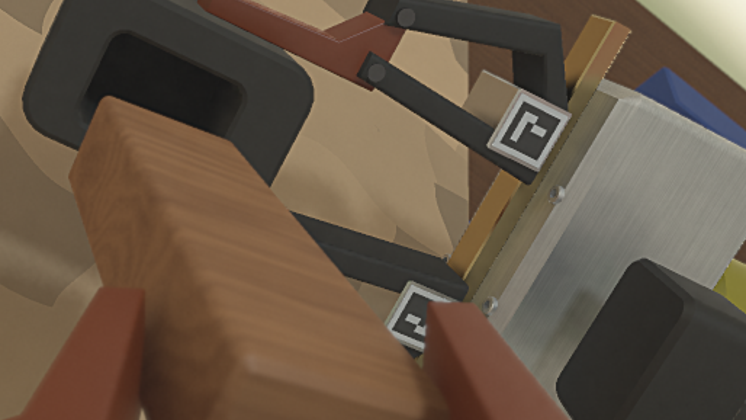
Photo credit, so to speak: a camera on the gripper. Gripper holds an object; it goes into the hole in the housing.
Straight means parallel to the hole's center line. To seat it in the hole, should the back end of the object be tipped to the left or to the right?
left
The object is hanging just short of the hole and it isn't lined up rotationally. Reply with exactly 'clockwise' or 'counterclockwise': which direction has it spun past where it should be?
counterclockwise
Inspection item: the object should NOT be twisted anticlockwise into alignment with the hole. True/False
True
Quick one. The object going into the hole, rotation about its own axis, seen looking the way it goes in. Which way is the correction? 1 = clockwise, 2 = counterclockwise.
1
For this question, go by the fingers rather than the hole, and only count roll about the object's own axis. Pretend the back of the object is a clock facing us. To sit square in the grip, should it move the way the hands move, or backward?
It should move backward, 24°.
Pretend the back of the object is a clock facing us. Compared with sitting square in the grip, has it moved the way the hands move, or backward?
It has moved the way the hands move, 24°.
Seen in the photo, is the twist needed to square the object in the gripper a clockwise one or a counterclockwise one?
It's a counterclockwise twist.
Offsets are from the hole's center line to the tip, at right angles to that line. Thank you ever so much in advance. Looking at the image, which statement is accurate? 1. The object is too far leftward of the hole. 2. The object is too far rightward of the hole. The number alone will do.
1
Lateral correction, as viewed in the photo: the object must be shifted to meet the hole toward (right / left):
Right
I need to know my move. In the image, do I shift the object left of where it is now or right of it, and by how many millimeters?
Right of it, 3.5 mm
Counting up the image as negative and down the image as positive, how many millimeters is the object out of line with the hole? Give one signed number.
+4.3 mm
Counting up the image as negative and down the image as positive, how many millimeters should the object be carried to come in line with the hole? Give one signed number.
-4.3 mm
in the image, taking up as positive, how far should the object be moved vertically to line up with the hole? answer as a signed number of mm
+4.3 mm
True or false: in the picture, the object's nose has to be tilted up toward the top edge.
False
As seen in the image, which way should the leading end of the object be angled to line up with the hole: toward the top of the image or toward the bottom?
bottom
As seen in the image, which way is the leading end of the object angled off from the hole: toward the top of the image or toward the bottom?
top
